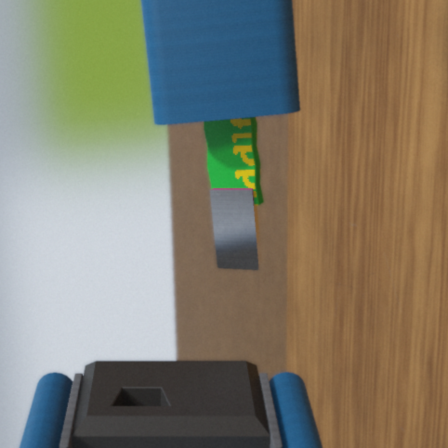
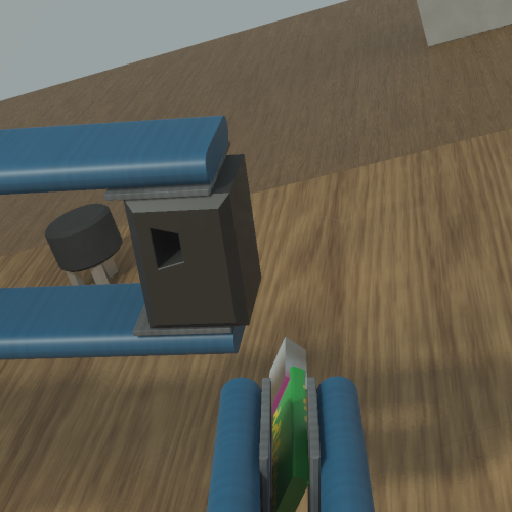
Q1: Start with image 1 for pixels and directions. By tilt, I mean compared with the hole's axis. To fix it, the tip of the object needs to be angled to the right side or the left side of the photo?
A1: It needs to be angled to the left side.
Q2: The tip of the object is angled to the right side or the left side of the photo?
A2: It is angled to the right side.
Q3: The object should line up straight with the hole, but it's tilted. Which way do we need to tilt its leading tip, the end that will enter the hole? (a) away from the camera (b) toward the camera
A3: a
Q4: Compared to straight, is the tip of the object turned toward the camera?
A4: Yes
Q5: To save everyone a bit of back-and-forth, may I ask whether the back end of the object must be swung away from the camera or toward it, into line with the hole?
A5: Toward
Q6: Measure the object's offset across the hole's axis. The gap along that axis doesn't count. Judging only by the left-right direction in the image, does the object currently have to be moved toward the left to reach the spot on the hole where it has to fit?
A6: Yes
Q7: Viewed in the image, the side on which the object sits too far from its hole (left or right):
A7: Right
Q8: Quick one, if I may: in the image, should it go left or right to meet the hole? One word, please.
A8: left
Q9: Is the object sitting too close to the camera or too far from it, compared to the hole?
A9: Too far
